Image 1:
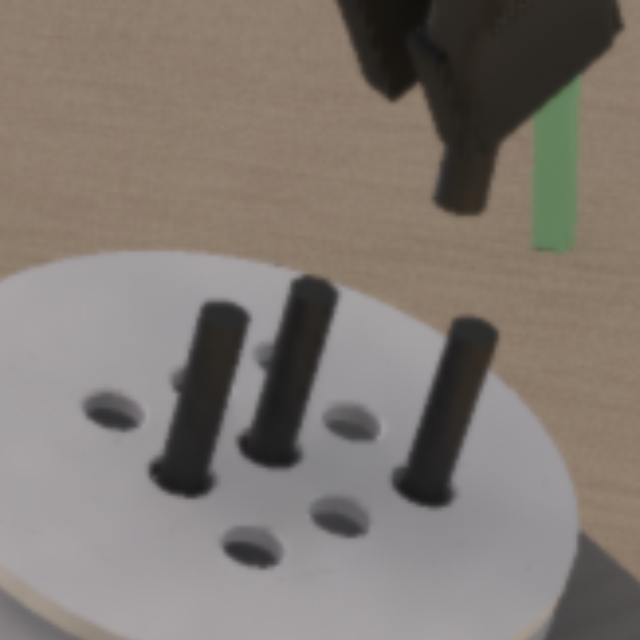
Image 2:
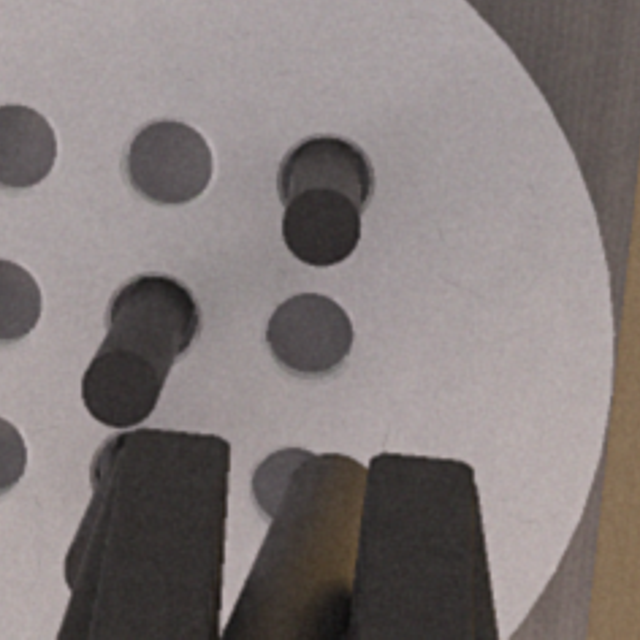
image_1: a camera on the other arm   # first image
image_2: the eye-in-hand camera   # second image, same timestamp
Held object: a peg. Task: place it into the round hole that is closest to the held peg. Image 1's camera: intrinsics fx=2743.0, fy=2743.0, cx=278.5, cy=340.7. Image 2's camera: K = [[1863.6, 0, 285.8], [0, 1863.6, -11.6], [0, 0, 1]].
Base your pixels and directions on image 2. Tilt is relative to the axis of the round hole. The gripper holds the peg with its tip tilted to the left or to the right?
The tip is tilted to the right.
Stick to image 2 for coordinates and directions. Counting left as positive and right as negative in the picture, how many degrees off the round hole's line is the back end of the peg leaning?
6°
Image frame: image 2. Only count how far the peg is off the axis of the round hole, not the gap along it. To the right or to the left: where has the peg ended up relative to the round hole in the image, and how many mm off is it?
To the right, 2.3 mm
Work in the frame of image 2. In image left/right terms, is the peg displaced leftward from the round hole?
No
